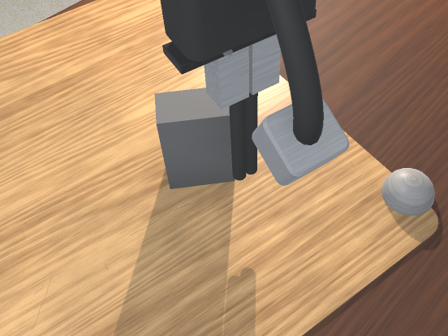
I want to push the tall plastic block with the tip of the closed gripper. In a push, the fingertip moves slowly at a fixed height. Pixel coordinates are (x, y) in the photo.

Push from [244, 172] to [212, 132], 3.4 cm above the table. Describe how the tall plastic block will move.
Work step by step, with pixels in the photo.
In the photo, it goes mostly up.
The center of mass is at [197, 139].
The push's line passes right of the center of mass.
Pushing up, right of the center of mass, turns it counterclockwise.
Answer: It slides, and turns counterclockwise by about 40° (seen from above).
